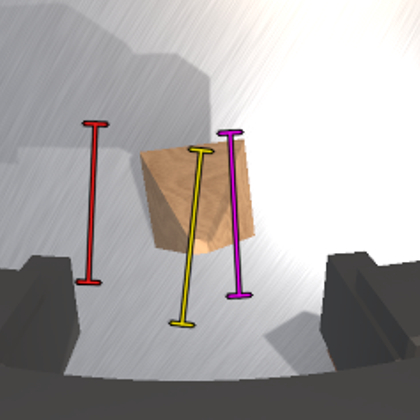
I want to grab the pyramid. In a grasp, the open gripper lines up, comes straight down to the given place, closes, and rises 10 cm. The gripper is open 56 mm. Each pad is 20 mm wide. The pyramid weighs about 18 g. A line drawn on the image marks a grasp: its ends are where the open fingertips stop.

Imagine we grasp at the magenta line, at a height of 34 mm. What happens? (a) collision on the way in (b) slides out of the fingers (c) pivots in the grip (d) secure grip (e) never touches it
d
